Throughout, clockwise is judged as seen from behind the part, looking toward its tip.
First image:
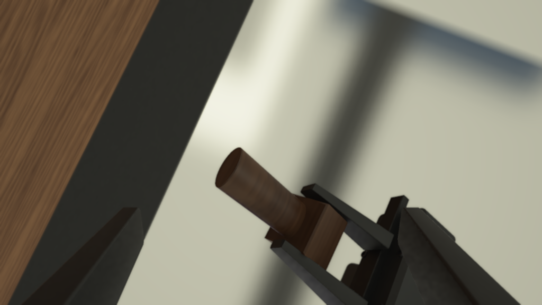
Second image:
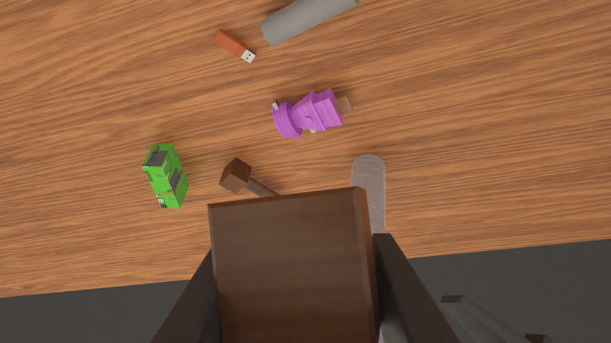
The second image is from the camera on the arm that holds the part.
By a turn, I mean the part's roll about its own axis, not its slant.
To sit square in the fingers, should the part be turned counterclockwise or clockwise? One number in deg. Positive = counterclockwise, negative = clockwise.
-6

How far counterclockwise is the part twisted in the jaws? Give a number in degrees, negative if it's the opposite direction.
6
